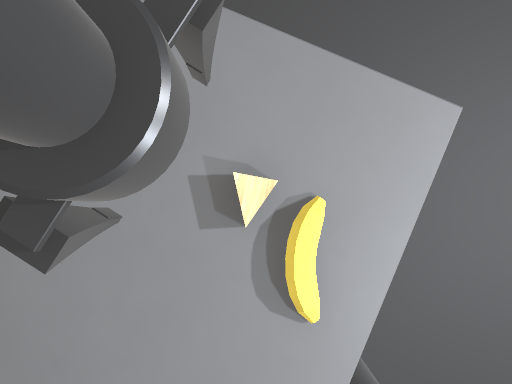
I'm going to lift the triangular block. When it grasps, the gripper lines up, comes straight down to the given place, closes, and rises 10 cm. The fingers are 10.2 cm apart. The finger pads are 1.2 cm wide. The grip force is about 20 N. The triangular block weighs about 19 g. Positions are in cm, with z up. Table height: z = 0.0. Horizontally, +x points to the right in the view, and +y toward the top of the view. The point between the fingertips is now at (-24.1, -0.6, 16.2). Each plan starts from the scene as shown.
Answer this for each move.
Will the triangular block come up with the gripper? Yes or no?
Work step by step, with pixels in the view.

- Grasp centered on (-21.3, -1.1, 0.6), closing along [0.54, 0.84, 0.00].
Open fingertips: (191, 216) and (246, 130)
Their height above the table: 0.6 cm
Way in: clear.
Between the pads: nothing. They close 0.7 cm to the side of it.
Answer: No

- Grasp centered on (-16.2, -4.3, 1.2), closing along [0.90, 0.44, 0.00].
Open fingertips: (223, 227) and (315, 181)
Their height above the table: 1.2 cm
Way in: clear.
The fingers overlap it by 1.7 cm from their tips.
Width at the pads: 1.7 cm
Once gripped, the pads press on it about 25° from head-on.
Weight: about 19 g
Center of mass: (252, 193), 1.9 cm horizontally from the middle of where it's gripped
The pads can hold that.
Answer: Yes

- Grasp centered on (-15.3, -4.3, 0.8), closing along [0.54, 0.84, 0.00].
Open fingertips: (251, 248) and (306, 161)
Their height above the table: 0.8 cm
Way in: clear.
Between the pads: nothing. They close 0.8 cm to the side of it.
Answer: No

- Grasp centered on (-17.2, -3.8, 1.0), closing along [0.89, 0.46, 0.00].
Open fingertips: (214, 223) and (305, 175)
Their height above the table: 1.0 cm
Way in: clear.
The fingers overlap it by 1.9 cm from their tips.
Width at the pads: 4.1 cm
Once gripped, the pads press on it about 25° from head-on.
Weight: about 19 g
Center of mass: (252, 193), 0.9 cm horizontally from the middle of where it's gripped
The pads can hold that.
Answer: Yes

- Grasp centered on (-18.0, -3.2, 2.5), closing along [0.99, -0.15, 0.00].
Open fingertips: (199, 185) and (304, 201)
Their height above the table: 2.5 cm
Way in: clear.
The fingers overlap it by 0.4 cm from their tips.
Width at the pads: 3.3 cm
Once gripped, the pads press on it about 25° from head-on.
Weight: about 19 g
Center of mass: (252, 193), 0.1 cm horizontally from the middle of where it's gripped
The pads can hold that.
Answer: Yes
